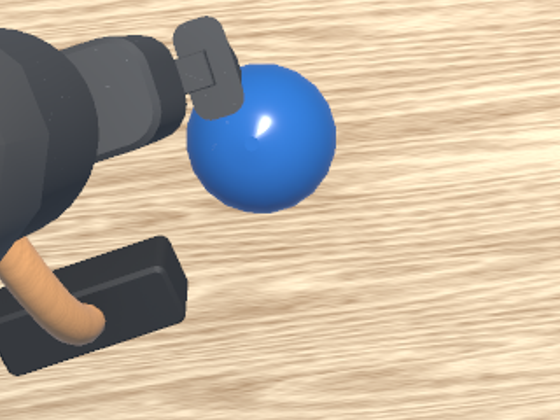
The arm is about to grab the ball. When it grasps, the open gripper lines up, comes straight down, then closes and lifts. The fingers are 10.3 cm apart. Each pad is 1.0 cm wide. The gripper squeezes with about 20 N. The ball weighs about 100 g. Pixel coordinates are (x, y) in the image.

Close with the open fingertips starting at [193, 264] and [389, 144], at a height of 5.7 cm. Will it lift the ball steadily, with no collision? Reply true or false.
false
